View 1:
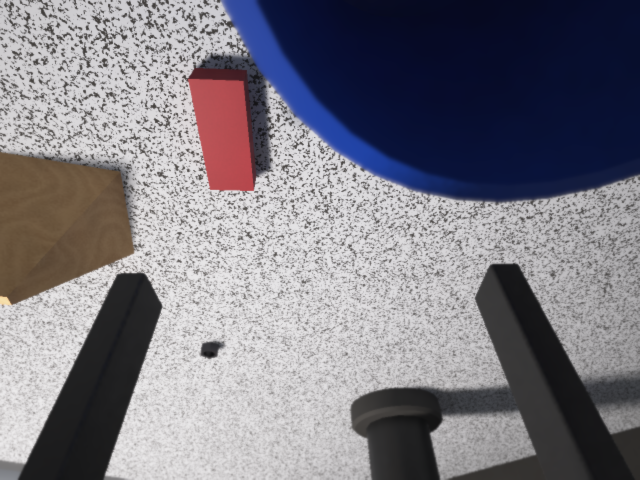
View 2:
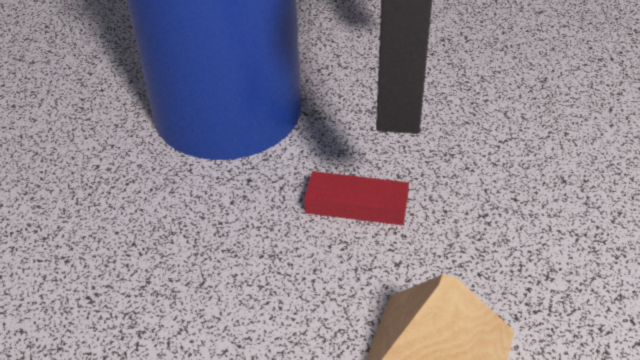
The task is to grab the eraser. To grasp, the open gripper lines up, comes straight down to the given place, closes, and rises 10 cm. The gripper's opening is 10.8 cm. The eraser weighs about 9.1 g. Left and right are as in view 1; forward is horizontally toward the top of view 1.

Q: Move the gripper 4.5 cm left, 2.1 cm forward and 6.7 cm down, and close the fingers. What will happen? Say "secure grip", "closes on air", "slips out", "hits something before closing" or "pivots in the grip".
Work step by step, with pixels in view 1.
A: Open fingertips: (78, 133) and (336, 127)
Their height above the table: 0.7 cm
Way in: clear.
The fingers overlap it by 0.4 cm from their tips.
Width at the pads: 2.0 cm
Once gripped, the pads press on it head-on.
Weight: about 9.1 g
Center of mass: (226, 134), 0.3 cm horizontally from the middle of where it's gripped
The pads can hold that.
Answer: secure grip

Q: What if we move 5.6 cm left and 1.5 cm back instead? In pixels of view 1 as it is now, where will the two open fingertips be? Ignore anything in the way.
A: (11, 318) and (313, 310)

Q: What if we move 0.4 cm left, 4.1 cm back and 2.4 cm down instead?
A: (190, 303) and (427, 297)

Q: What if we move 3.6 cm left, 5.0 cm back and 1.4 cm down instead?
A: (119, 334) and (358, 328)

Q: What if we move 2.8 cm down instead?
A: (176, 232) and (455, 225)

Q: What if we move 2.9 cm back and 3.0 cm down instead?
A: (195, 277) and (438, 271)

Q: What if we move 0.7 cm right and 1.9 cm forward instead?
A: (160, 249) and (524, 240)
